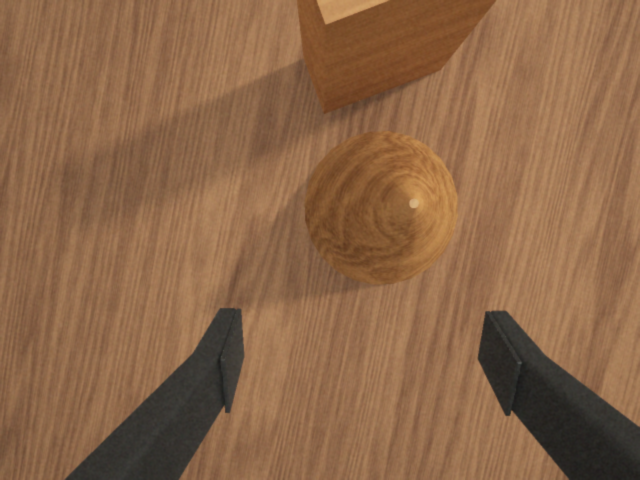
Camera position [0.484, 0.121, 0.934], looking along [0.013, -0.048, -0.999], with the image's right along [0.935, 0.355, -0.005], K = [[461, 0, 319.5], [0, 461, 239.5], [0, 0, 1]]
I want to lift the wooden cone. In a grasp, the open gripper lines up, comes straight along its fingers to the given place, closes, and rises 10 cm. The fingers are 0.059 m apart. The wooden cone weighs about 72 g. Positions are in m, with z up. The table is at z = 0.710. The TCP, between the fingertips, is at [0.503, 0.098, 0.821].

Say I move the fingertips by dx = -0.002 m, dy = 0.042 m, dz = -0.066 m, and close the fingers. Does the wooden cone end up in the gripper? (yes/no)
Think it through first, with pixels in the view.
Open fingertips: [305, 188] and [458, 189]
Their height above the table: 0.045 m
Way in: clear.
The fingers overlap it by 0.036 m from their tips.
Width at the pads: 0.035 m
Once gripped, the pads press on it about 25° from head-on.
Weight: about 72 g
Center of mass: [387, 207]
The pads can hold that.
Answer: yes
